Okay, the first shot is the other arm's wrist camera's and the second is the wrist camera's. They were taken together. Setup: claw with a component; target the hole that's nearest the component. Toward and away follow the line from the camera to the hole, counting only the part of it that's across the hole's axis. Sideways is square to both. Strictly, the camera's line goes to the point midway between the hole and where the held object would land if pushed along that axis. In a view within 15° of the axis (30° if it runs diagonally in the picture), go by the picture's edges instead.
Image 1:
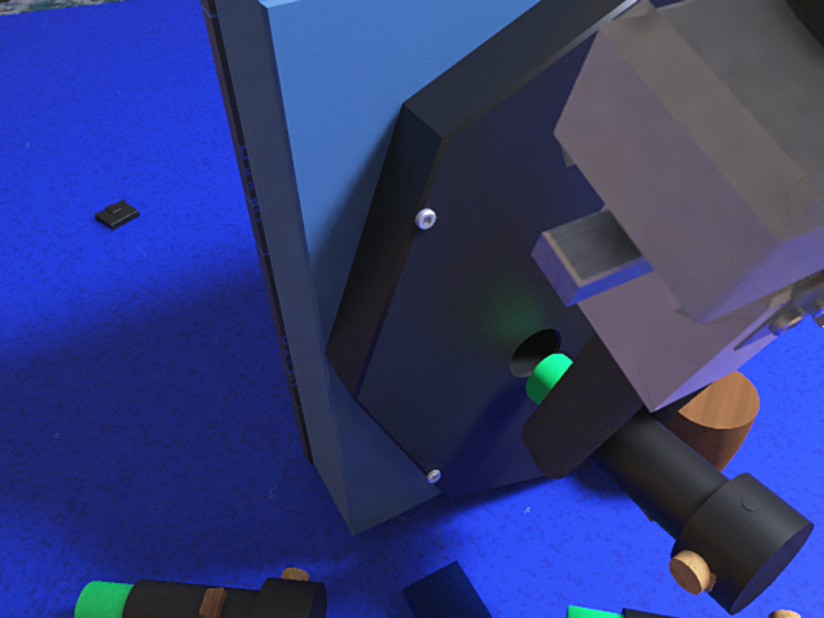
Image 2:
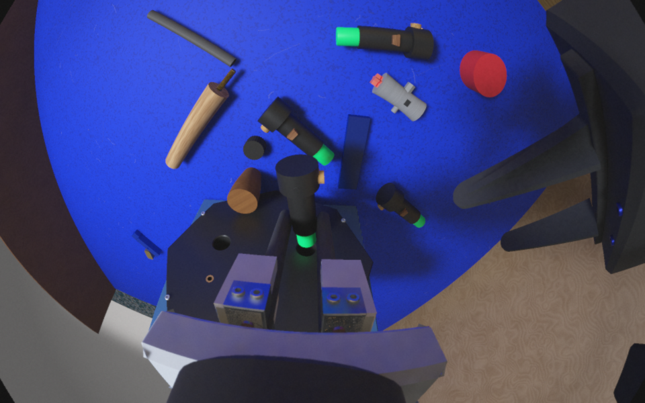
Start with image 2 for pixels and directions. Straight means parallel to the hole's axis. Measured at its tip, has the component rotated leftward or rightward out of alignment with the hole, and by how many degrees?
Rightward, 7°
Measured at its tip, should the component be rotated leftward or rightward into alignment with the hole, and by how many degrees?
Leftward, 7°
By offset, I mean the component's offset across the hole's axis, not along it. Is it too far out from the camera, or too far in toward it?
Too far out from the camera, 4 mm.
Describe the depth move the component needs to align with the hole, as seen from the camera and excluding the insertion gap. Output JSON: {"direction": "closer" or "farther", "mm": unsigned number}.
{"direction": "closer", "mm": 4}
